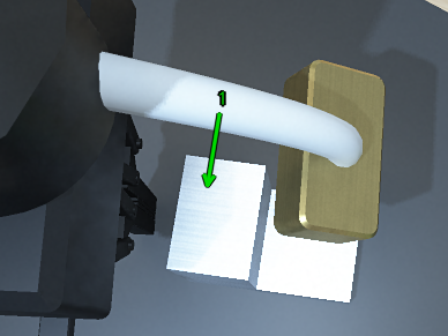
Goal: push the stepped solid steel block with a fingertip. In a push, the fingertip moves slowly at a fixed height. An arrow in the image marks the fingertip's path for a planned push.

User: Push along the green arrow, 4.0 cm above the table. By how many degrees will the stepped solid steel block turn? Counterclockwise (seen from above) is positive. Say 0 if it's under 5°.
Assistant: 16
